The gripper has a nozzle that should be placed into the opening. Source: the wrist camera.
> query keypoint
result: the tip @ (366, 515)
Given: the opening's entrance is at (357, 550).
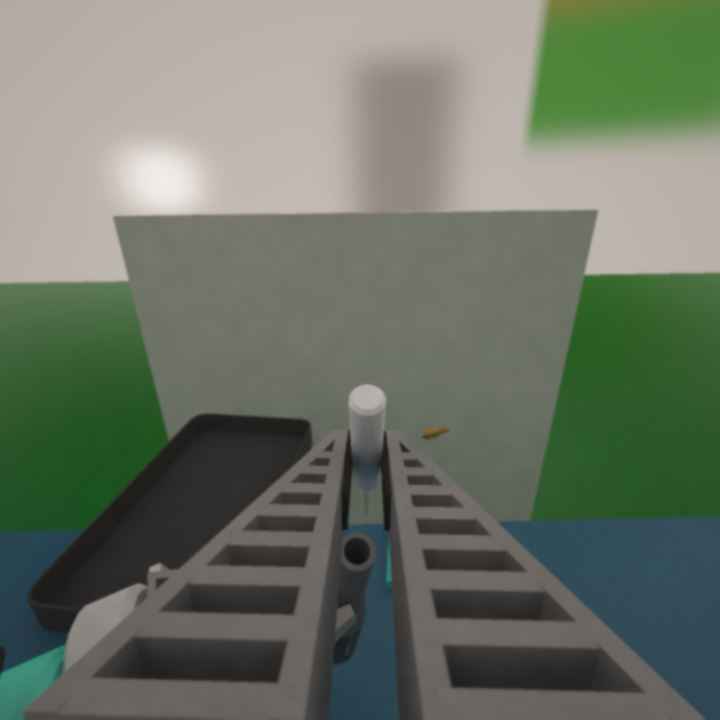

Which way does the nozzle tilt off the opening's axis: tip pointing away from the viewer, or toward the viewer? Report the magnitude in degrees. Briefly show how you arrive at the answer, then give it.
Tip at (366, 515)
50 mm back along its center line: (366, 453)
If it were straight, that would be at (384, 430)
The difference has a component of 24.7 px toward the viewer
At about 2.74 px/mm, that's 24.7 / 2.74 = 9.0 mm
Its rear end leans asin(9.0 / 50) = 10° that way, so its tip points away from the viewer
Answer: away, 10°
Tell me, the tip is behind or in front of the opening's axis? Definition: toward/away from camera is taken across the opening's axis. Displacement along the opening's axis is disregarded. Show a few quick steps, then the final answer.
Tip at (366, 515), opening at (357, 550)
Gap along the axis ≈ 18.9 mm
Pushed straight in, it lands at (361, 538)
Its miss has a component of 12.9 px away from the viewer
Scale that way ≈ 2.46 px/mm
Offset = 12.9 / 2.46 = 5.2 mm
Answer: behind
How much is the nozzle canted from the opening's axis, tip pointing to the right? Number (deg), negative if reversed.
4
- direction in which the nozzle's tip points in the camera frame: [0.01, 0.65, 0.76]
